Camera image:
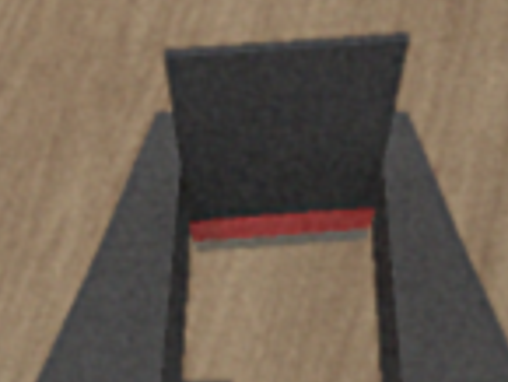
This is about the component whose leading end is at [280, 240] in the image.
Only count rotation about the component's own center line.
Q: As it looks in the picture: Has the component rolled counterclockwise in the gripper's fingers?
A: yes
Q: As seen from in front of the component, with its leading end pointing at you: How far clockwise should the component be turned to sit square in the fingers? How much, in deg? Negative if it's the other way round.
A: -5
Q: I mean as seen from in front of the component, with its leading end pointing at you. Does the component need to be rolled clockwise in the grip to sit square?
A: no
